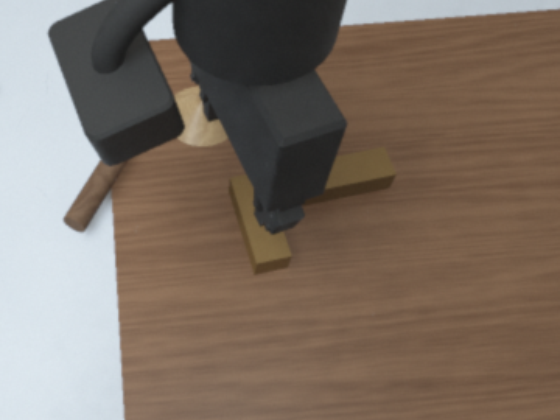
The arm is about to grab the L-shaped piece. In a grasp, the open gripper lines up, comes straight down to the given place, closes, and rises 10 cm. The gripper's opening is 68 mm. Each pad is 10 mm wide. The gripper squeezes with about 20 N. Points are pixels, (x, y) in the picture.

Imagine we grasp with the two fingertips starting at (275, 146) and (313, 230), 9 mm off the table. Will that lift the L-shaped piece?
Yes
